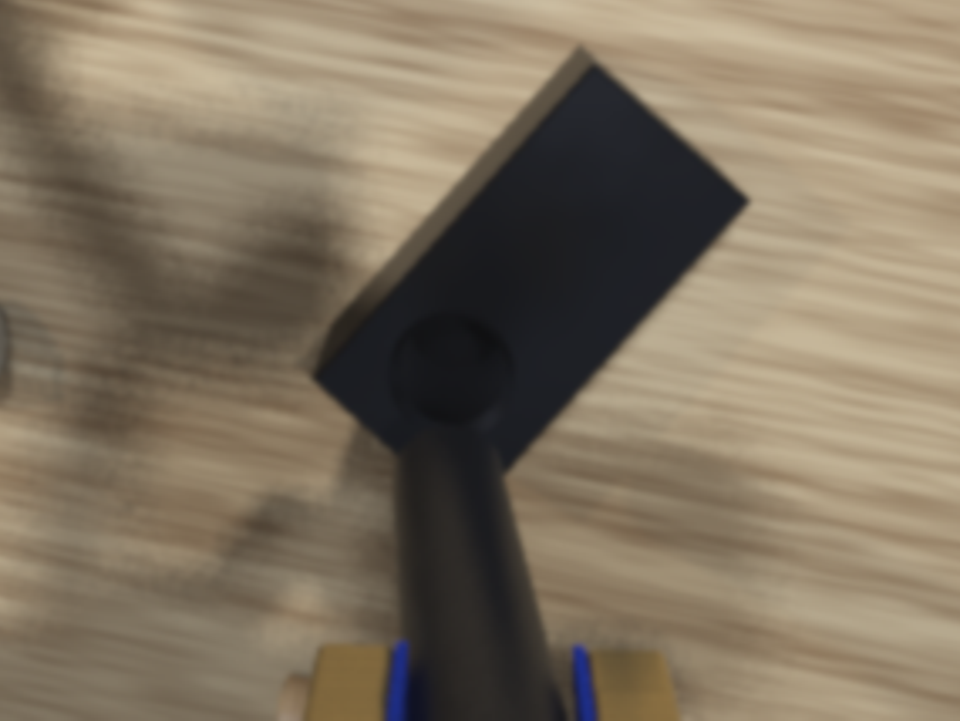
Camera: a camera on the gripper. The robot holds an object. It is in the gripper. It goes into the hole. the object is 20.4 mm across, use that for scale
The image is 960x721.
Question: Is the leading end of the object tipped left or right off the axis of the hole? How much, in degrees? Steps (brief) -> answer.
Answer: Leading end at (447, 480)
50 mm back along its center line: (483, 705)
If it were straight, that would be at (434, 707)
The difference has a component of 49.4 px right
At about 7.72 px/mm, that's 49.4 / 7.72 = 6.4 mm
Its tail end leans asin(6.4 / 50) = 7° that way, so its leading end points left
So: left, 7°
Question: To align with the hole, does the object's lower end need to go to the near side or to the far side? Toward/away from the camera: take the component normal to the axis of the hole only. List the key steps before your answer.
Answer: Leading end at (447, 480), hole at (451, 375)
Gap along the axis ≈ 19.7 mm
Pushed straight in, it lands at (450, 422)
Its miss has a component of 47.0 px to the far side
Scale that way ≈ 4.94 px/mm
Offset = 47.0 / 4.94 = 9.5 mm
So: near side
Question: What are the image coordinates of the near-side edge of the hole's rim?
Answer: (454, 321)
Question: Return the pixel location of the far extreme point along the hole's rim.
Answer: (448, 429)
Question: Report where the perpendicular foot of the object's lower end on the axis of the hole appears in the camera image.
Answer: (448, 427)
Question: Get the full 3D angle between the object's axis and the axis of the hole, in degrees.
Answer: 7°
